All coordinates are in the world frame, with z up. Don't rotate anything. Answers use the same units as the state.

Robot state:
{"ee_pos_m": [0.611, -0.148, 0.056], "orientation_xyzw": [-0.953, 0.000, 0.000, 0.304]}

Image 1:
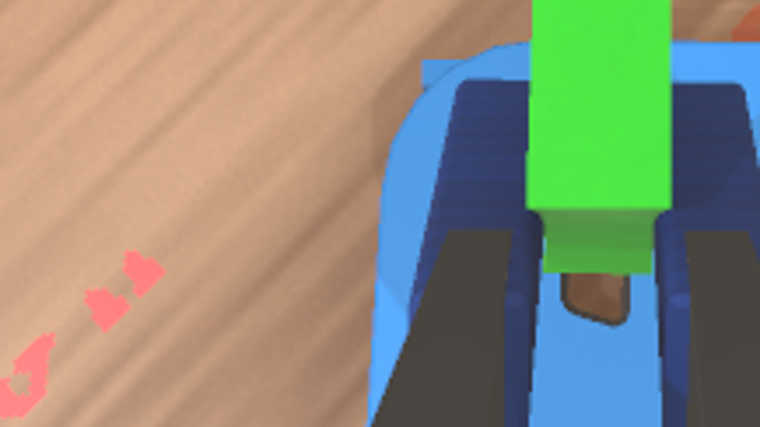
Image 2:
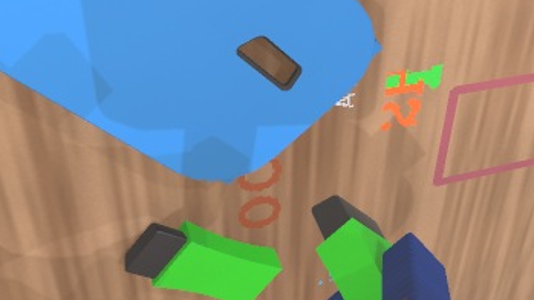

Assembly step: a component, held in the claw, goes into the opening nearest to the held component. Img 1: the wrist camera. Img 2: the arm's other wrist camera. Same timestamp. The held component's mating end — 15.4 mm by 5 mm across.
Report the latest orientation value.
[-0.953, 0.000, 0.000, 0.304]
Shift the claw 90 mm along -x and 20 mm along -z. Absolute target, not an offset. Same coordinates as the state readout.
[0.521, -0.148, 0.036]
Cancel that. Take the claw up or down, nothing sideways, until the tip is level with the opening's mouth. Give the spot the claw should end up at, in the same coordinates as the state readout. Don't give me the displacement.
[0.611, -0.148, 0.006]
